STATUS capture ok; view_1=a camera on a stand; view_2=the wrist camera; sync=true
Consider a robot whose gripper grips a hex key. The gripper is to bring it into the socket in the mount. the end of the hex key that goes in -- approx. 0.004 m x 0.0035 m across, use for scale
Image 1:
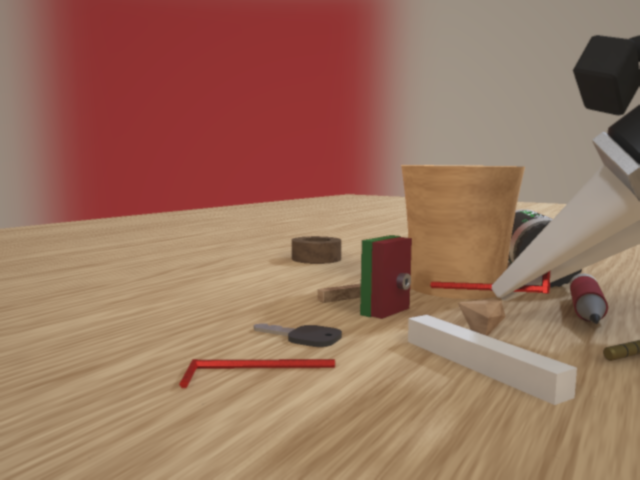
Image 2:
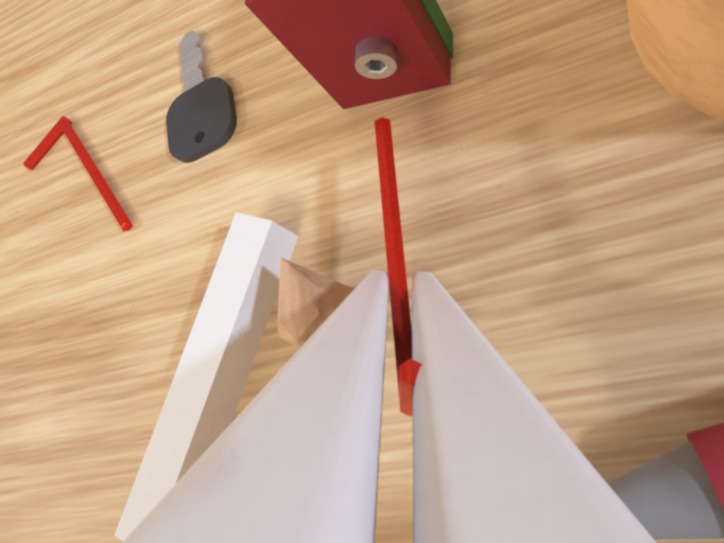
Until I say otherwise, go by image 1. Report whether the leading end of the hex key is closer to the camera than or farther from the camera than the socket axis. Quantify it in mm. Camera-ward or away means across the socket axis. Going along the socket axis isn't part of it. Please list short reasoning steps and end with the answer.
Image 1: tip at (431, 284), socket at (406, 281)
Image 2: tip at (382, 122), socket at (375, 66)
Let g be the gap along the axis, d the offset away from image 1's camera, and s the offset downward in image 1
s ≈ -0.6 mm
In image 1 it looks 13.9 mm out along the axis: 0.87 g + 0.5 d = 13.9
In image 2 it looks 1.9 mm across the axis (right is positive): 0.98 d + 0.21 s = 1.9
Solving: g = 14.8 mm, d = 2.1 mm
Answer: 2.1 mm farther

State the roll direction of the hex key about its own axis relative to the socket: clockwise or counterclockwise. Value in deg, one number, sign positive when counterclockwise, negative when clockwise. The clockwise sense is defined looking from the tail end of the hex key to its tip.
-23

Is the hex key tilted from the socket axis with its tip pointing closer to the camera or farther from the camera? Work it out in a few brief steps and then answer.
Tip at (431, 284)
50 mm back along its center line: (521, 288)
If it were straight, that would be at (516, 299)
The difference has a component of 4.4 px farther from the camera
At about 0.66 px/mm, that's 4.4 / 0.66 = 6.7 mm
Its tail end leans asin(6.7 / 50) = 8° that way, so its tip points closer to the camera
Answer: Closer

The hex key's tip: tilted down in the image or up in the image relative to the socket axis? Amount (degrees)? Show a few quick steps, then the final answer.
Tip at (431, 284)
50 mm back along its center line: (521, 288)
If it were straight, that would be at (516, 299)
The difference has a component of 11.7 px up in the image
At about 1.9 px/mm, that's 11.7 / 1.9 = 6.2 mm
Its tail end leans asin(6.2 / 50) = 7° that way, so its tip points down in the image
Answer: 7° down
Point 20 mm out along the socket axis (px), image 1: (437, 286)
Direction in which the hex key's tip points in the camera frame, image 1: [-0.86, 0.01, 0.52]
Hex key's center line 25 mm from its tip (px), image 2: (391, 220)
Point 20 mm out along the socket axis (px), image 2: (372, 145)
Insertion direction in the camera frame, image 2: [0.04, -0.96, 0.27]
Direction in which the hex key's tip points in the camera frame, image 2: [-0.06, -0.91, 0.41]
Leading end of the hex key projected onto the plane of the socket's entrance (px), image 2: (384, 64)
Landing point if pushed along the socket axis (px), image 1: (408, 281)
